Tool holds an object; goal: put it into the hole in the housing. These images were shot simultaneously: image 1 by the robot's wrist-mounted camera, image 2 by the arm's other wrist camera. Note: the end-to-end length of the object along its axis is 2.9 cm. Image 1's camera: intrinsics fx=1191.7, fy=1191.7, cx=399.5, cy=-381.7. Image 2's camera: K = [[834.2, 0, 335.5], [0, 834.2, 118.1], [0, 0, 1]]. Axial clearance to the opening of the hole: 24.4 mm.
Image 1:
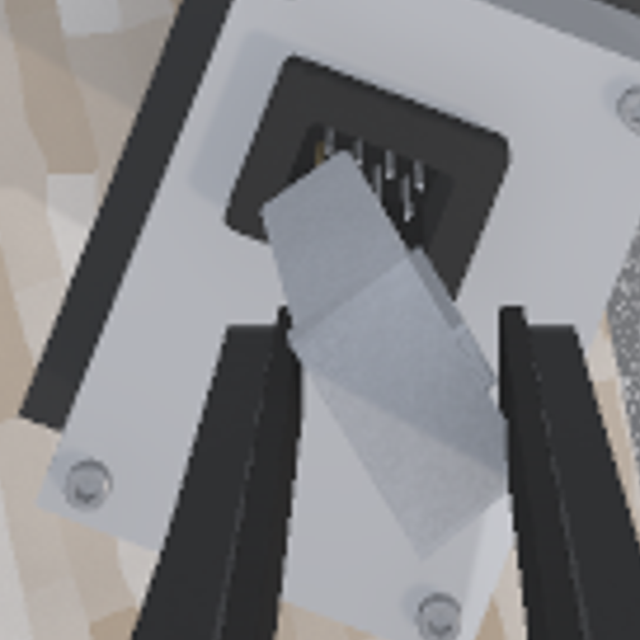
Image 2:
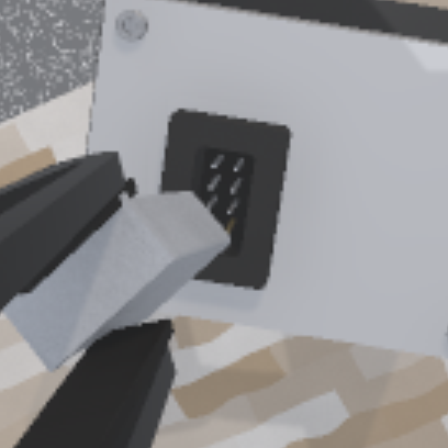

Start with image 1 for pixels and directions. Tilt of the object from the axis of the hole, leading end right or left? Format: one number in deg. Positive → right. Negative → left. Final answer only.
-12
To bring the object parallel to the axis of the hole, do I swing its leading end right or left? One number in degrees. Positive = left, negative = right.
-12
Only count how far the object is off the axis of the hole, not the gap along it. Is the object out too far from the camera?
No
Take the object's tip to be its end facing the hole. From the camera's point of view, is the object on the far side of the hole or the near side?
The near side
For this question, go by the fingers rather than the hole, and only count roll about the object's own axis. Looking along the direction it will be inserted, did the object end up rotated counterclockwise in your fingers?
Yes
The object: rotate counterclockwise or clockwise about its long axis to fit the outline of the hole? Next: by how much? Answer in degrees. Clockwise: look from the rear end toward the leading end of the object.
counterclockwise, 38°
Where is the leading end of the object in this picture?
(349,255)
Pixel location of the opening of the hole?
(367,189)
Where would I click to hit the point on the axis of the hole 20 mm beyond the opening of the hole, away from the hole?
(366,278)
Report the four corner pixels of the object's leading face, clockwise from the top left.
(257,208), (345,146), (438,301), (353,366)
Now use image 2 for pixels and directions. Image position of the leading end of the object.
(166,255)
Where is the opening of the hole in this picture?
(218,202)
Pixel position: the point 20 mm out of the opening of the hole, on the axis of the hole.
(198,231)
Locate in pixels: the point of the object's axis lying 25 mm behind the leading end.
(97,276)
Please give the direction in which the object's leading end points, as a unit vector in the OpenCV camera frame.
[0.15, 0.05, 0.99]
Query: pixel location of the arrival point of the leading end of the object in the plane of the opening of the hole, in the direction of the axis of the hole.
(195,216)
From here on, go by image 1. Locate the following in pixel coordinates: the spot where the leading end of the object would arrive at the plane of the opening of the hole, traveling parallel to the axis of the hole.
(354,151)
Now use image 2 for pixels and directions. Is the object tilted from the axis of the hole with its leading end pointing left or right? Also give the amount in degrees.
right, 8°
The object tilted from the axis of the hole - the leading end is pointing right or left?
right
